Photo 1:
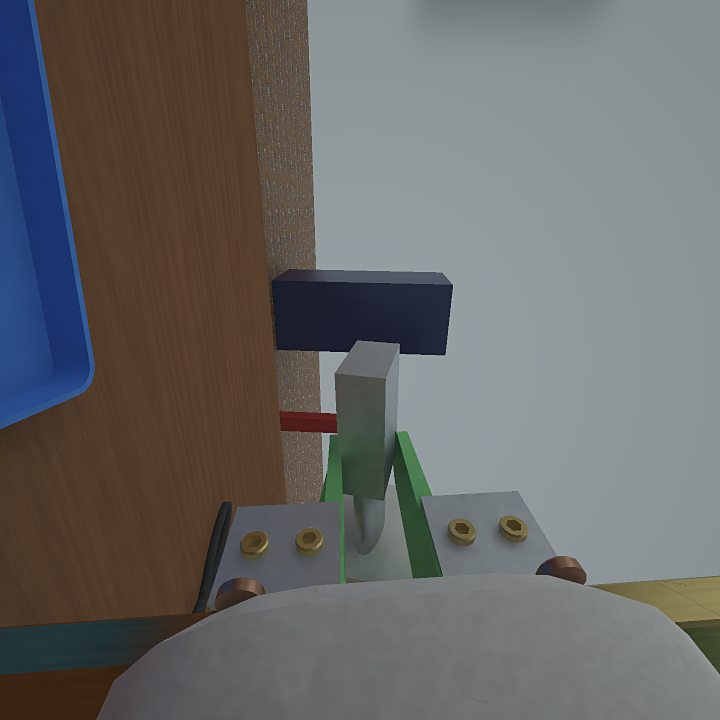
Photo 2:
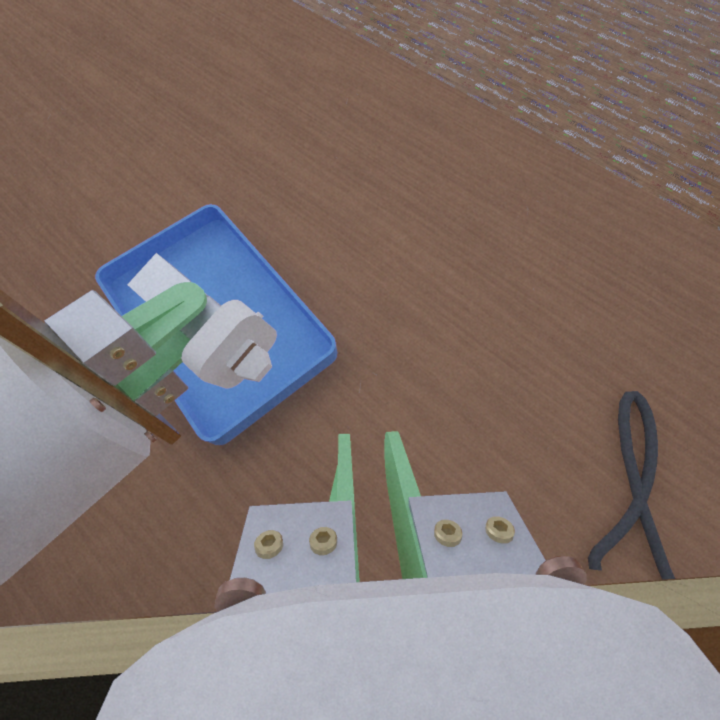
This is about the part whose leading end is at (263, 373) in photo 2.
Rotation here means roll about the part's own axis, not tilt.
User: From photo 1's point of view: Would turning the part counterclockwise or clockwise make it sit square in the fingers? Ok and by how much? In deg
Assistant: counterclockwise, 18°
